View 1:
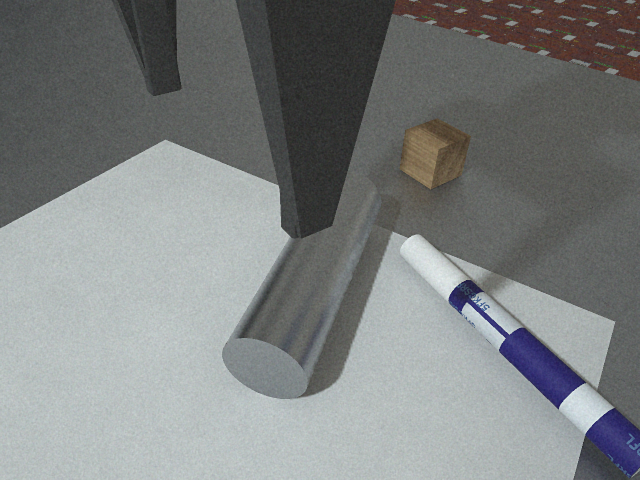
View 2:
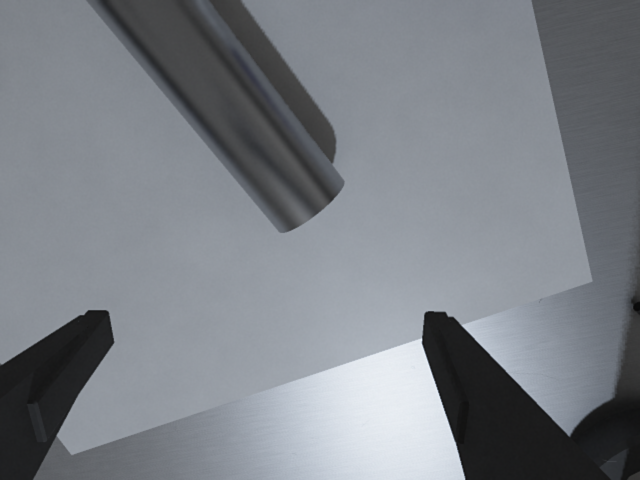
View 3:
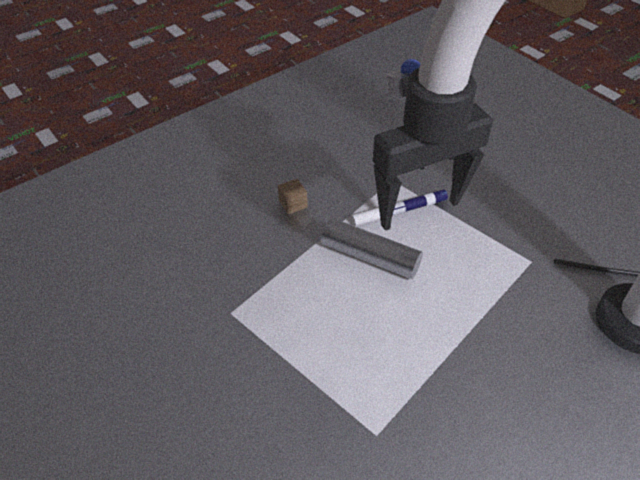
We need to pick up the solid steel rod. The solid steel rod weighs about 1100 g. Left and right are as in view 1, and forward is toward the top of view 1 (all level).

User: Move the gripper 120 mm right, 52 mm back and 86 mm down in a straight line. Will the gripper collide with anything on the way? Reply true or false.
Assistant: false
